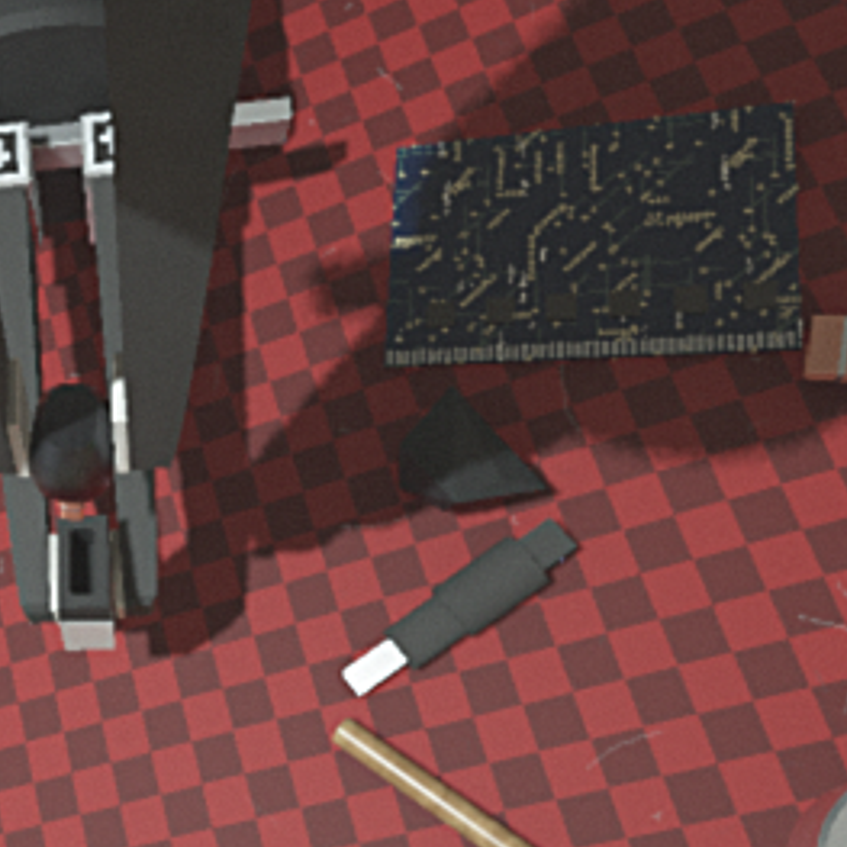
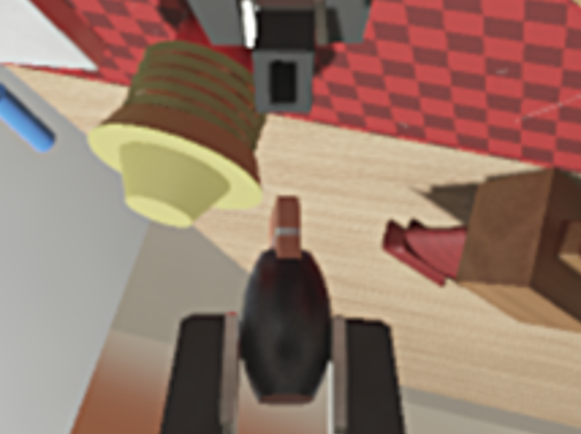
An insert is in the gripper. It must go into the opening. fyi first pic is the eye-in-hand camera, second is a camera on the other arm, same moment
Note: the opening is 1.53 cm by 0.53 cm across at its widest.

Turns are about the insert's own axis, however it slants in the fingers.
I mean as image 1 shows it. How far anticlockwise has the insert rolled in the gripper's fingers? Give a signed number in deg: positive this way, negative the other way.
-7
